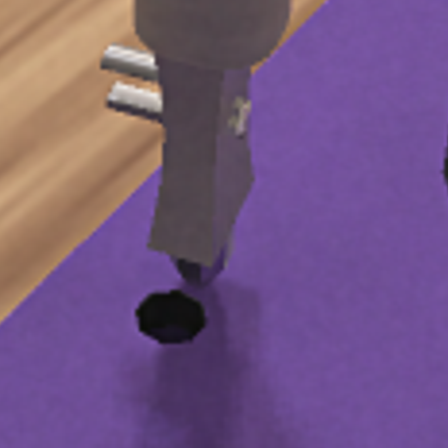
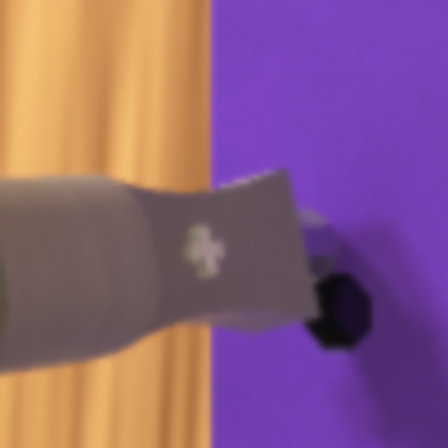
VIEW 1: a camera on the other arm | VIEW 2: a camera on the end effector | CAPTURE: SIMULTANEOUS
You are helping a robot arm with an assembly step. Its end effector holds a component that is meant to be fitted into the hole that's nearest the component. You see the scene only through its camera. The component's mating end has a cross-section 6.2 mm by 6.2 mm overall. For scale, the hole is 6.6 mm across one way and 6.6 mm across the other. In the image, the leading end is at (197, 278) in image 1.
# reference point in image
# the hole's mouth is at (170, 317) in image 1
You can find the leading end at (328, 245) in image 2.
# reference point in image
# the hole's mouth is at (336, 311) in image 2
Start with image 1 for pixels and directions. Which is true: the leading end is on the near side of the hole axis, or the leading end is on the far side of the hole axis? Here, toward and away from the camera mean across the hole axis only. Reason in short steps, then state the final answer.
Image 1: leading end at (197, 278), hole at (170, 317)
Image 2: leading end at (328, 245), hole at (336, 311)
Let g be the gap along the axis, d the offset away from image 1's camera, and s the offset to the right in image 1
s ≈ 2.6 mm
In image 1 it looks 4.1 mm out along the axis: 0.65 g + 0.76 d - 0.01 s = 4.1
In image 2 it looks -5.8 mm across the axis (down is positive): -0.92 d - 0.39 s = -5.8
Solving: g = 0.3 mm, d = 5.2 mm
Final answer: Far side
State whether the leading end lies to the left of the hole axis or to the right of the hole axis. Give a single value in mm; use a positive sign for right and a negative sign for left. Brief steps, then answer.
Leading end at (197, 278), hole at (170, 317)
Gap along the axis ≈ 0.2 mm
Pushed straight in, it lands at (197, 279)
Its miss has a component of 25.7 px right
Scale that way ≈ 9.97 px/mm
Offset = 25.7 / 9.97 = 2.6 mm
Final answer: +2.6
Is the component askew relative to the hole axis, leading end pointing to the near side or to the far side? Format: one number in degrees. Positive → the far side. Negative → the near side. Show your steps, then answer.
If it were straight, the component would be seen about 42° from end-on
It's seen about 42° from end-on
Its rear end leans 42 - 42 = 0°
Final answer: 0
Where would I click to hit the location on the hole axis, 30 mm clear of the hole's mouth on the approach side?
(177, 102)
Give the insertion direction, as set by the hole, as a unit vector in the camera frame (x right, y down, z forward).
[0.06, 0.74, 0.67]
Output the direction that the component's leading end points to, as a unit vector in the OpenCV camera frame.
[0.05, 0.75, 0.66]
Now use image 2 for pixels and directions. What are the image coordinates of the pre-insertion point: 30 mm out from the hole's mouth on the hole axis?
(132, 345)
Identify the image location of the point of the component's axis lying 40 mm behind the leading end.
(44, 272)
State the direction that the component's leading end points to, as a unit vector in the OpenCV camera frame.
[0.47, 0.02, 0.88]
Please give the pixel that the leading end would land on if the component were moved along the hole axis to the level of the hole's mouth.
(329, 244)
